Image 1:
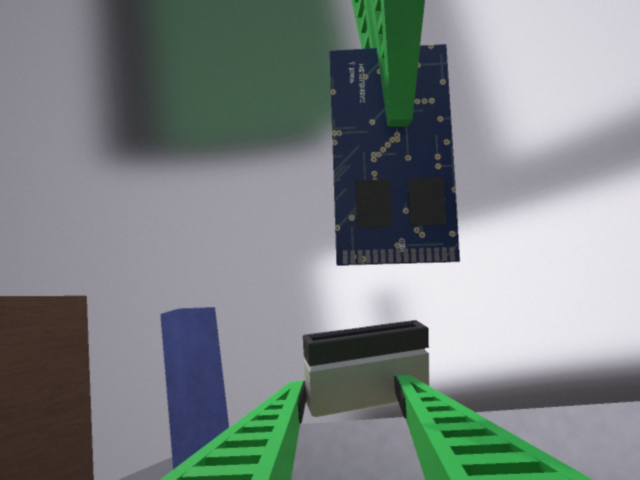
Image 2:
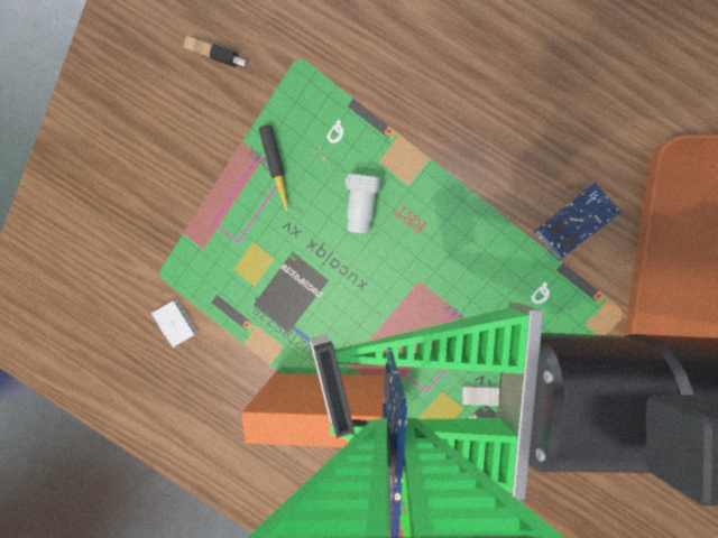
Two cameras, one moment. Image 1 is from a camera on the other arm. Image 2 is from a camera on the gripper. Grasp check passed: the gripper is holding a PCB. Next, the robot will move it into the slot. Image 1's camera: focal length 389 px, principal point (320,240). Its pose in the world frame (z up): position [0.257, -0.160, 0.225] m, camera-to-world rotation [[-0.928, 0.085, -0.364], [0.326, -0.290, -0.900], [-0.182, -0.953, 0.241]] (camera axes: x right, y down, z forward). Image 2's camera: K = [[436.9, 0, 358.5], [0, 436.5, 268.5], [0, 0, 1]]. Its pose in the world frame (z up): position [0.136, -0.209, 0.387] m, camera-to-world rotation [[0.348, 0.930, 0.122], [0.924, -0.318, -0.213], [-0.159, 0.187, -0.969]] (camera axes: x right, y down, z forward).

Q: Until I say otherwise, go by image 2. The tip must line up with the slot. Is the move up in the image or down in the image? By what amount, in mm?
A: 7 mm down

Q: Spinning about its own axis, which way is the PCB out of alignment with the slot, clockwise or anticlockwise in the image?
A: It's out clockwise.

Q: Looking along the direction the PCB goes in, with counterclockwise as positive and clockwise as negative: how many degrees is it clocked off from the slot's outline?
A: -17.0°

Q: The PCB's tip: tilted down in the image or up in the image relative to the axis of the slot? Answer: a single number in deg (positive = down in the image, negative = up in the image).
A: +1.1

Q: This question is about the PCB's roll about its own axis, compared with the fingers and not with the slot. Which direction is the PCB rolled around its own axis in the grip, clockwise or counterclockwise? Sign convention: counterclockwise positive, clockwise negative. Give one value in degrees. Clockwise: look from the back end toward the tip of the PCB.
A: -6.5

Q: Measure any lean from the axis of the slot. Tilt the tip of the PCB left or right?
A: Left

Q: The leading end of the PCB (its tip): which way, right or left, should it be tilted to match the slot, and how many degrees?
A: Left, 12.6°
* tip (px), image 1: (397,264)
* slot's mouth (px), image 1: (366,330)
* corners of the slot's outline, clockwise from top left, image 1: (310,335), (413,321), (419,325), (313,340)
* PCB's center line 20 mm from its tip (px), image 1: (393,190)
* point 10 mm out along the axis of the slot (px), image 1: (365,299)
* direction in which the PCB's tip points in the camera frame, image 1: [0.03, 0.99, -0.10]
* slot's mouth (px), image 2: (335,392)
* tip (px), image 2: (386,391)
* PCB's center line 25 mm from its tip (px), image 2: (390,416)
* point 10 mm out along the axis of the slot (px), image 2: (339,400)
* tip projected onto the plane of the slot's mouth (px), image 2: (371,373)
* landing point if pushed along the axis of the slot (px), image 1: (399,348)
